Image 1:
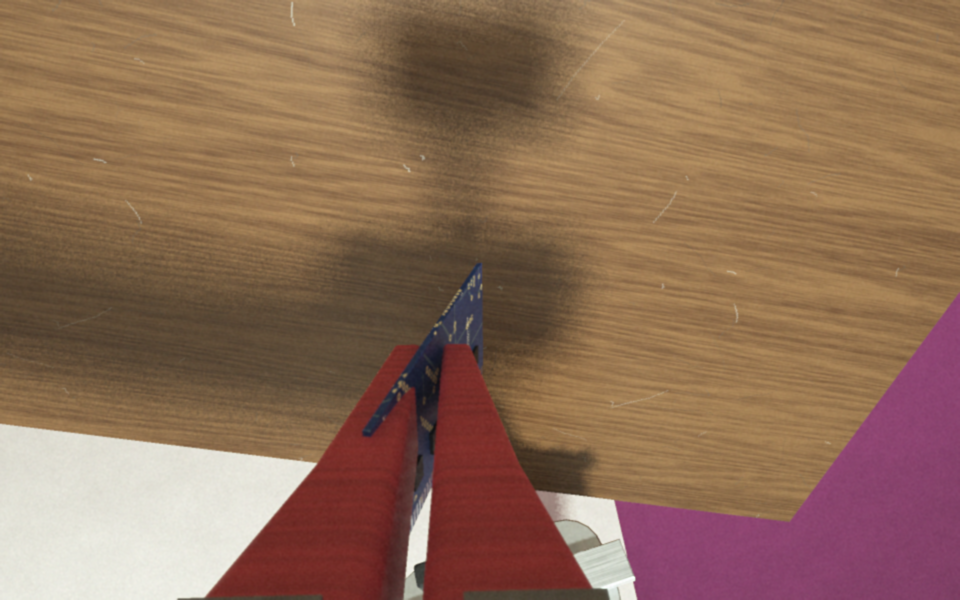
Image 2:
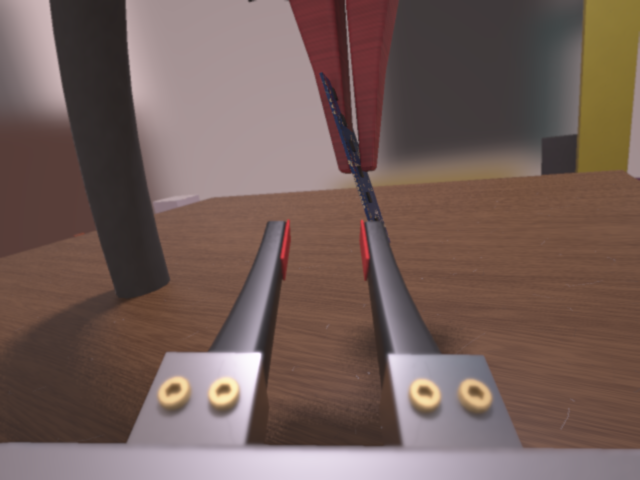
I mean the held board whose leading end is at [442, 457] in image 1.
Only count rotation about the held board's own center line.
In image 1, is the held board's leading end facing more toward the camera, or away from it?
Away
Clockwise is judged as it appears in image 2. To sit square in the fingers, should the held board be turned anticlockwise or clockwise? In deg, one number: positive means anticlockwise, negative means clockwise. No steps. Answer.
-14
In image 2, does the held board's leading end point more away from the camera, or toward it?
Toward
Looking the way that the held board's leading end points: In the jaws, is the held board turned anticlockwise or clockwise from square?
Clockwise
